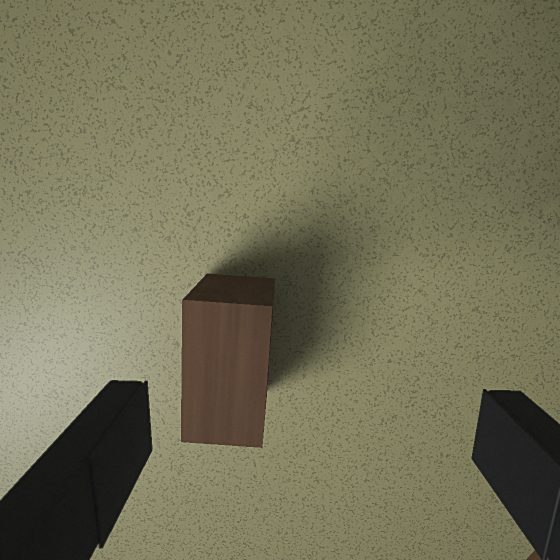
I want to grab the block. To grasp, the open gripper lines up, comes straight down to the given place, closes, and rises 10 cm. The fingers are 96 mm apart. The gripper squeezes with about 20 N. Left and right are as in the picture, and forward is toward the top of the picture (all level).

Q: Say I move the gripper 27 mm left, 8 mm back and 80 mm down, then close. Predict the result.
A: It's held firmly, and lifts cleanly.

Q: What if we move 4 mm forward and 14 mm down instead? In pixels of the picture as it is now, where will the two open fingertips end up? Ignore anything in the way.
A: [164, 381] and [456, 388]

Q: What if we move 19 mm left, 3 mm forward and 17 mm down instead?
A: [111, 377] and [395, 384]
